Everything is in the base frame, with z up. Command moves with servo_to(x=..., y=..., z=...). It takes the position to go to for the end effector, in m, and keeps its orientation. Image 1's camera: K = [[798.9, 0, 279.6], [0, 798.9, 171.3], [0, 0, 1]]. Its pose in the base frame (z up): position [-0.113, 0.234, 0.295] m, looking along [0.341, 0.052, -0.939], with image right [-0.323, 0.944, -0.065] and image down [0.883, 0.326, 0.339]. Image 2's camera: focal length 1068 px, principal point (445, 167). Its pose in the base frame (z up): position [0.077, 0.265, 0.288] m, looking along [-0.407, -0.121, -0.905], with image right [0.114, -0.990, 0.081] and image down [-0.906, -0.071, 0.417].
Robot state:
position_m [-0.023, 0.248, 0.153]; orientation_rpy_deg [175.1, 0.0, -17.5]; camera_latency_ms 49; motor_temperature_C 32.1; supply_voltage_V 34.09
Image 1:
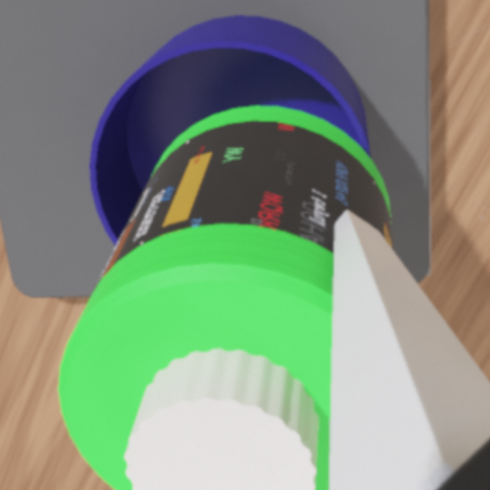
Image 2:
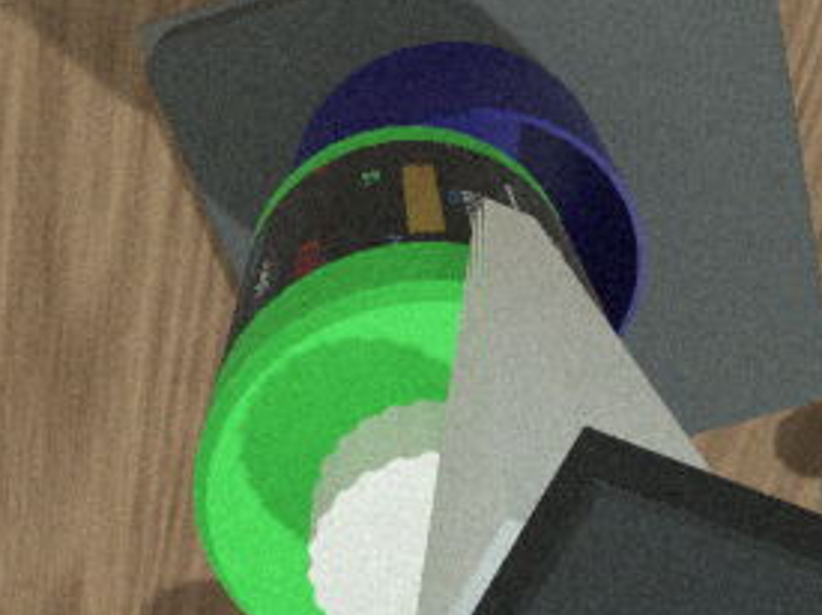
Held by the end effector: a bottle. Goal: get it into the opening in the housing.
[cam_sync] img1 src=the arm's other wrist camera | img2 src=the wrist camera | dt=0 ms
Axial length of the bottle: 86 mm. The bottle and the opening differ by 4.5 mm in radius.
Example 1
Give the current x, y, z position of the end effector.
[-0.023, 0.248, 0.153]
